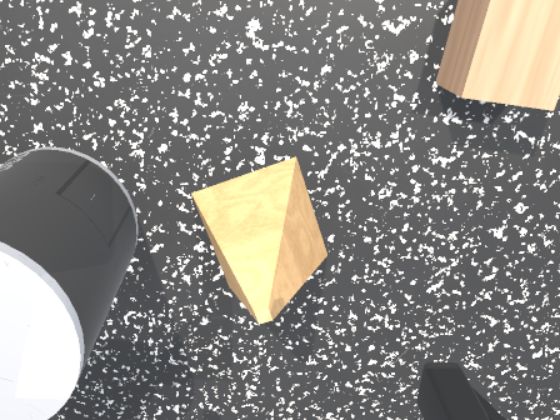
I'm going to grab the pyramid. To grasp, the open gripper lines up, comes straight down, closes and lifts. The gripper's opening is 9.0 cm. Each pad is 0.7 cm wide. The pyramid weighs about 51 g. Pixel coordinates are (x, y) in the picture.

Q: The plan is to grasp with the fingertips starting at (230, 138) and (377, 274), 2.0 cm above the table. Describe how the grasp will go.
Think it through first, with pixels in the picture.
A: Way in: clear.
The fingers overlap it by 2.0 cm from their tips.
They meet a corner or a slope.
That's too steep for friction to hold.
Answer: It slips out as the fingers close.
